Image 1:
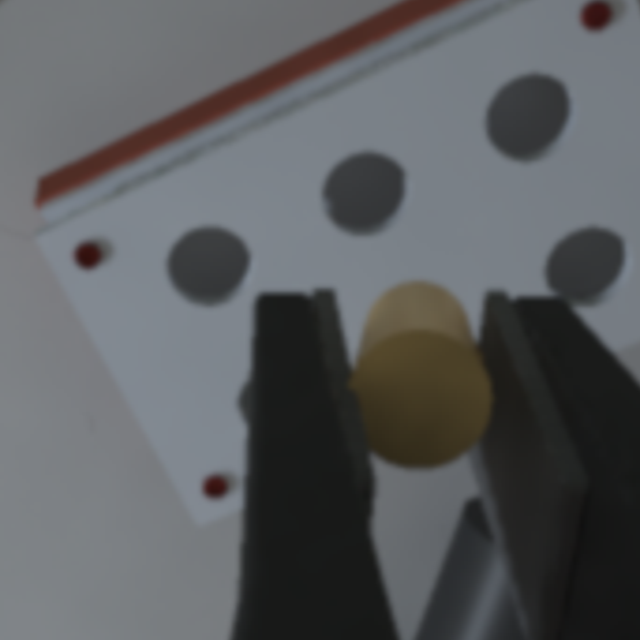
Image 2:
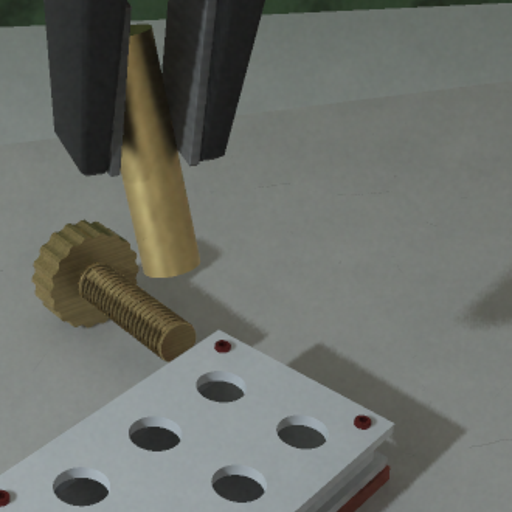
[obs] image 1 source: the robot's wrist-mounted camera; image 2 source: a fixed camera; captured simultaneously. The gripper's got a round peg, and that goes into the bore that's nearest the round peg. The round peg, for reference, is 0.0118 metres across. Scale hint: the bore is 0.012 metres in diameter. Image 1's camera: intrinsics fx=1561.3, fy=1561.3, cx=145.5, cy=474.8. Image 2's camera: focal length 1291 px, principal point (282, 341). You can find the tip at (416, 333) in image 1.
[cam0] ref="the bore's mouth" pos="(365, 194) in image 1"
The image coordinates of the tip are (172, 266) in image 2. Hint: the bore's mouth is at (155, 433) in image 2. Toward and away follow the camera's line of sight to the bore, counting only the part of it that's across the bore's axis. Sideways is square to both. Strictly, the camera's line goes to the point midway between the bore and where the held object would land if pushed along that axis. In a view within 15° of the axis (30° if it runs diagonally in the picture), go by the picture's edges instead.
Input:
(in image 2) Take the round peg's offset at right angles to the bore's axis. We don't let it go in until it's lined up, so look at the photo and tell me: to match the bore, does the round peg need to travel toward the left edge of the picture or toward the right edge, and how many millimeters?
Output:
Toward the left edge, 1 mm
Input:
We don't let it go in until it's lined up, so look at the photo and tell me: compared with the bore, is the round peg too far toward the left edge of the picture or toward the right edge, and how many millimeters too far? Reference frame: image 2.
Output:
Toward the right edge, 1 mm
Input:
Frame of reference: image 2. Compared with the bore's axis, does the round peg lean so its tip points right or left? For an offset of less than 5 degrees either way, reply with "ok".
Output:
right
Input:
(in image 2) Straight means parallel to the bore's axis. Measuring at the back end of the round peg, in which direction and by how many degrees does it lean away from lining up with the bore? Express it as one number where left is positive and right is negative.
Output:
+15.5°
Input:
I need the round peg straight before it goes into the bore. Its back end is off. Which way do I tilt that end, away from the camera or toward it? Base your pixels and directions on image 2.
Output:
Toward the camera.
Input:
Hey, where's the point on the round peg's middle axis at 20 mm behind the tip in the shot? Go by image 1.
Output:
(417, 356)
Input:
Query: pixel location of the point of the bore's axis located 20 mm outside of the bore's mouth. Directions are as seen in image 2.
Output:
(160, 362)
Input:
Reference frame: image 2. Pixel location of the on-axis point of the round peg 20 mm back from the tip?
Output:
(151, 172)
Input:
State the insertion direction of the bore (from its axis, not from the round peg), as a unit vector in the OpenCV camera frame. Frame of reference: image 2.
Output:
[-0.11, 0.80, 0.58]
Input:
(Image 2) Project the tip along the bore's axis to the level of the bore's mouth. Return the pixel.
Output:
(159, 435)
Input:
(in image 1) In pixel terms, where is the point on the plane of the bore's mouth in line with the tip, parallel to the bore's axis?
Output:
(369, 199)
